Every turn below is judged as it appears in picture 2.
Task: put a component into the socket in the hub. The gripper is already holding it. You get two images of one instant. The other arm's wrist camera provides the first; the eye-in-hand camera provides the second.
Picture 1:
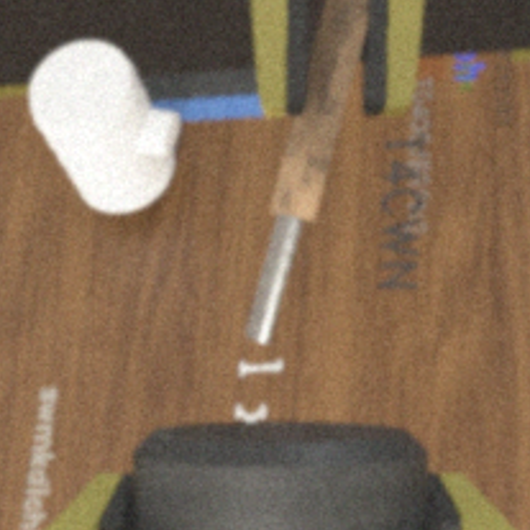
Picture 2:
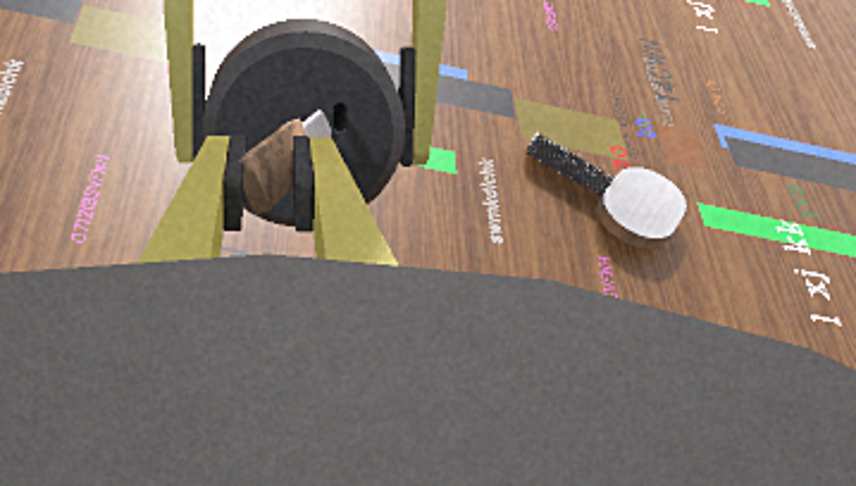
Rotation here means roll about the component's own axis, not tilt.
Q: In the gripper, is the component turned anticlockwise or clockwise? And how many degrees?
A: anticlockwise, 25.5°
